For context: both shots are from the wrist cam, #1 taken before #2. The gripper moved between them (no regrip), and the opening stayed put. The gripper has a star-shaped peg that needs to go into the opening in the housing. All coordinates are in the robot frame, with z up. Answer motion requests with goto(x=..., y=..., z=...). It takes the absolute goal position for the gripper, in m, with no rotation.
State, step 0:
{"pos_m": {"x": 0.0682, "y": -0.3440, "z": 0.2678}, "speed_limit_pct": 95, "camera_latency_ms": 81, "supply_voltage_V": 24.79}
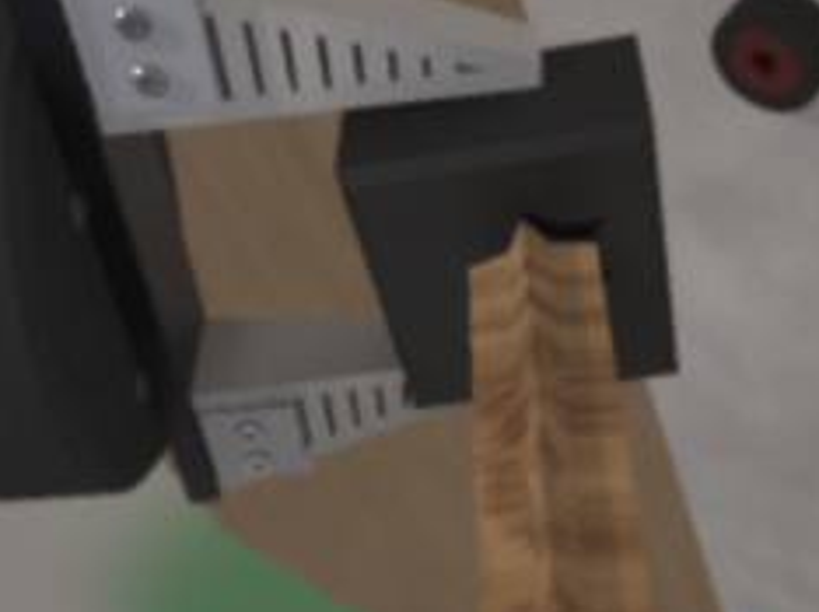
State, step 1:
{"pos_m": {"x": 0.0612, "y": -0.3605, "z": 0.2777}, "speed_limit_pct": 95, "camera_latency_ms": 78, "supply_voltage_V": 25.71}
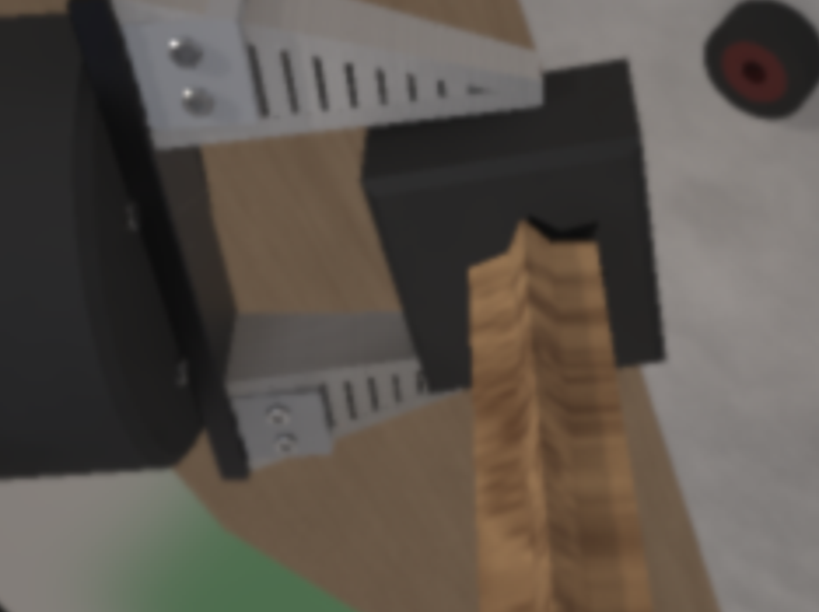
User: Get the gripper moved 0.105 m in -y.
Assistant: goto(x=0.0612, y=-0.4655, z=0.2777)
